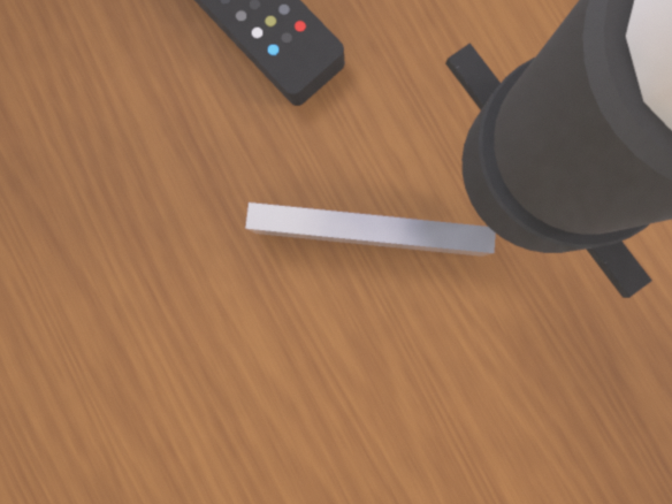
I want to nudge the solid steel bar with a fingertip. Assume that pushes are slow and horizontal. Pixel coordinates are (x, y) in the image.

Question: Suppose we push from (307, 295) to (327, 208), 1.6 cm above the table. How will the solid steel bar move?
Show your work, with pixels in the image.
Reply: In the image, it goes mostly up.
The center of mass is at (370, 230).
The push's line passes left of the center of mass.
Pushing up, left of the center of mass, turns it clockwise.
Answer: It slides, and turns clockwise by about 20° (seen from above).
